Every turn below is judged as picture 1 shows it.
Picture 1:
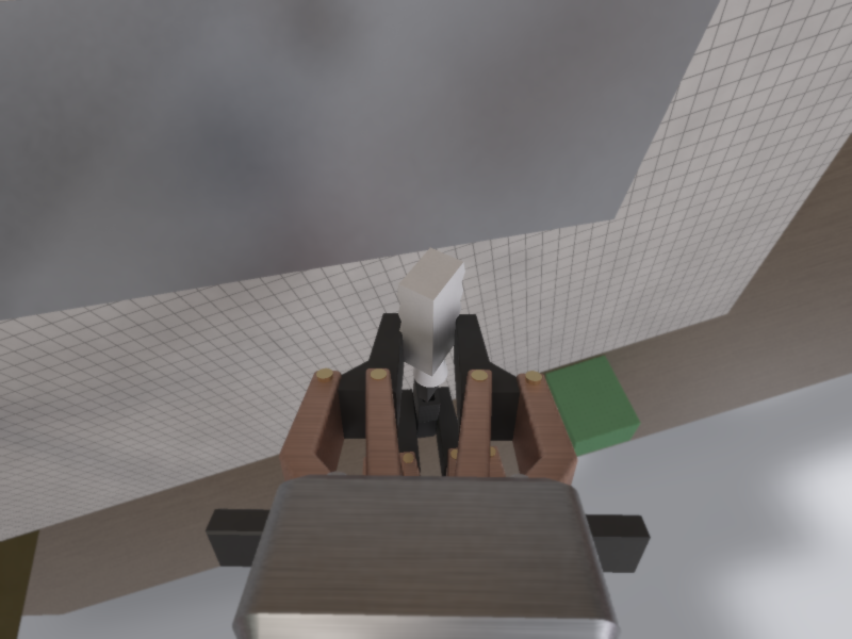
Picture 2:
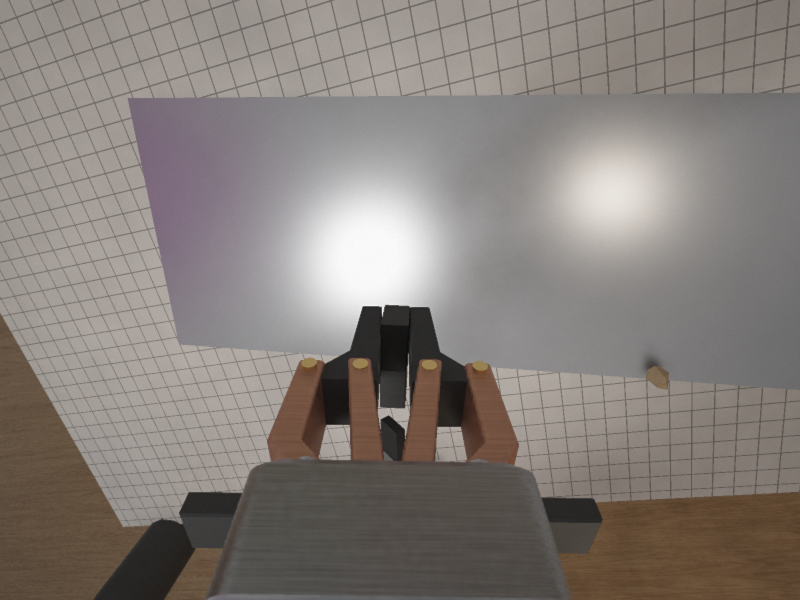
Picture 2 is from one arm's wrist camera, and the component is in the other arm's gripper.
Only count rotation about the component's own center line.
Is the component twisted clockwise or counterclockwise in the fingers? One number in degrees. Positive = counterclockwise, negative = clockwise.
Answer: -31
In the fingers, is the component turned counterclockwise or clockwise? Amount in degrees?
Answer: clockwise, 31°
